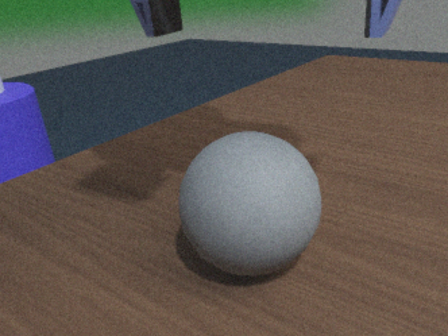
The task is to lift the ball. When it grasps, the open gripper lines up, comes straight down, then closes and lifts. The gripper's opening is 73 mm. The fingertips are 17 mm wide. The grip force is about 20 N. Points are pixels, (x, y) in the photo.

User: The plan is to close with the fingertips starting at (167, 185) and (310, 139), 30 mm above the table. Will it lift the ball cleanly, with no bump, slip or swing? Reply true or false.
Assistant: false
